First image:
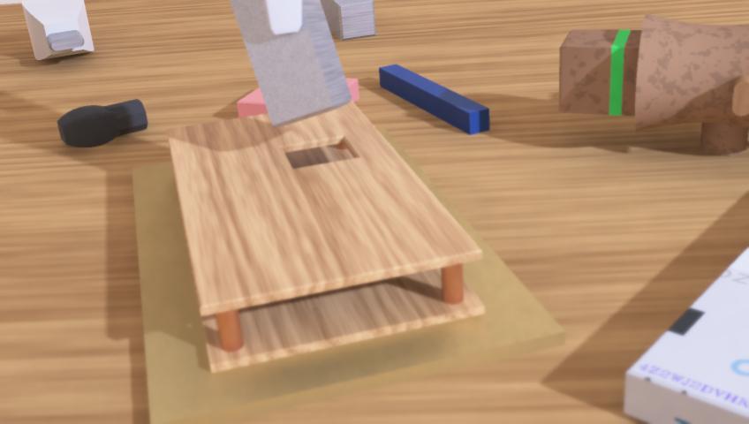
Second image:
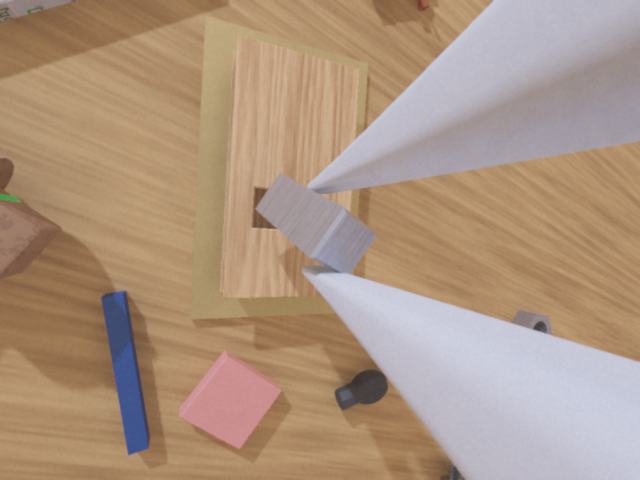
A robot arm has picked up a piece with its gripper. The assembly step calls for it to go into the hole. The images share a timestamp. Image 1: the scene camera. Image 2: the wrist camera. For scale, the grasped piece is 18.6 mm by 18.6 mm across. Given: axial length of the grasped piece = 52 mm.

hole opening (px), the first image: [318, 151]
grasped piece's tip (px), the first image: [314, 115]
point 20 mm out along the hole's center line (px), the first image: [311, 85]
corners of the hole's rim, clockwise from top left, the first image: [281, 146], [342, 136], [358, 156], [293, 168]
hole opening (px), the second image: [273, 209]
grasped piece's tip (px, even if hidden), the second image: [282, 201]
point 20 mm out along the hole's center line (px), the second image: [285, 207]
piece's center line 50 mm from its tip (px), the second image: [343, 244]
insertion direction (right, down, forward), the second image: [-0.38, -0.05, 0.92]
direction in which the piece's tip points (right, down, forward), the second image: [-0.49, -0.37, 0.79]
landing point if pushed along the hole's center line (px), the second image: [275, 202]
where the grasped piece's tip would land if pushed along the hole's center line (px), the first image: [319, 155]
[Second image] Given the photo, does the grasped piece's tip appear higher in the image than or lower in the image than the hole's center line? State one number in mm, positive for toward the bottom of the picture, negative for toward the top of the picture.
-3.2
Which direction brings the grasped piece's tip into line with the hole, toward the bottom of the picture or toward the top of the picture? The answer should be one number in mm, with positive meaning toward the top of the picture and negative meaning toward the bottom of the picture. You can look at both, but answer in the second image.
-3.2
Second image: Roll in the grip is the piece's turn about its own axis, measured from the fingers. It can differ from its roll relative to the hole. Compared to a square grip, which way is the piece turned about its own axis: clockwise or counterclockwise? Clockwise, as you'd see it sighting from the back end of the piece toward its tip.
clockwise
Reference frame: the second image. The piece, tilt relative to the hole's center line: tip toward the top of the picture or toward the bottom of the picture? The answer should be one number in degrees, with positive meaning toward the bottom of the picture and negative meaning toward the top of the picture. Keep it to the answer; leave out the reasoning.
-19
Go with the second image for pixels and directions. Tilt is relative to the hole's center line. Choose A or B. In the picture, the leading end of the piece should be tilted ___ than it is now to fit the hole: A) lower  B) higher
A
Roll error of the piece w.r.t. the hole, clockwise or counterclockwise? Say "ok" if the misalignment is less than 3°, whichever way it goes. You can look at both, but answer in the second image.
clockwise
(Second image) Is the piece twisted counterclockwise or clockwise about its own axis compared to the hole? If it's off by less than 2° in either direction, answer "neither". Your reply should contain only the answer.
clockwise
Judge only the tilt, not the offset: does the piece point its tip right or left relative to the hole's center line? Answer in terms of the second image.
left
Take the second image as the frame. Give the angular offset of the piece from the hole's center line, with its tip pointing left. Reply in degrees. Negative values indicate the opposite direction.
+8
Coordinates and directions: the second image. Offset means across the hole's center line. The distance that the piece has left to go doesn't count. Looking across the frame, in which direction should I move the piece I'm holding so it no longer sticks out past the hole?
To the left.
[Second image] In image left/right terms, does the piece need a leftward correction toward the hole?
Yes
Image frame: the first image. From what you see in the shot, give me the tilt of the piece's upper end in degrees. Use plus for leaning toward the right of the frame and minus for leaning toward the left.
-12°
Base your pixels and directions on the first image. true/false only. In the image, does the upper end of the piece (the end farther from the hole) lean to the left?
true
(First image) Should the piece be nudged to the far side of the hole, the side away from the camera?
Yes
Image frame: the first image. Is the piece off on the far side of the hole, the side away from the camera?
No
